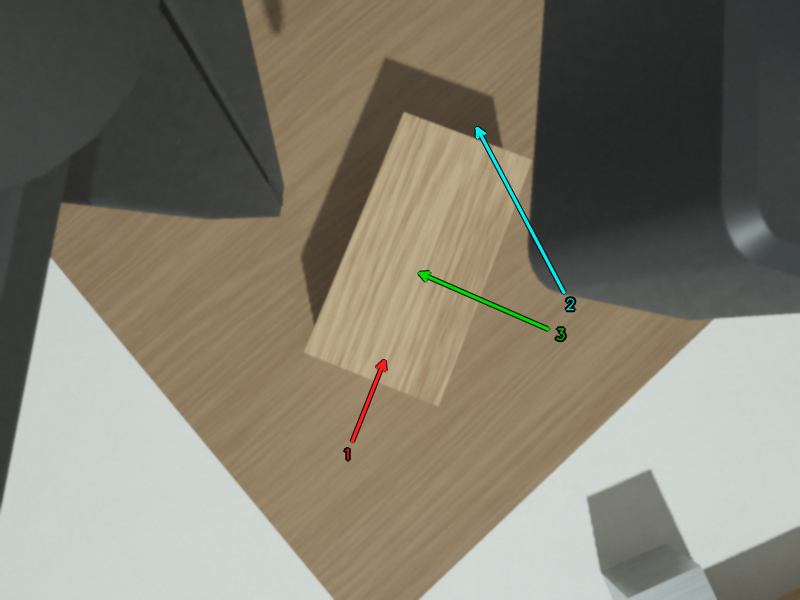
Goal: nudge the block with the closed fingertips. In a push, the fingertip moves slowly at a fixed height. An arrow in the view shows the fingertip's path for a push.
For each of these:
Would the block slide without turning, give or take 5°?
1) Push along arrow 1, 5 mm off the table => Yes
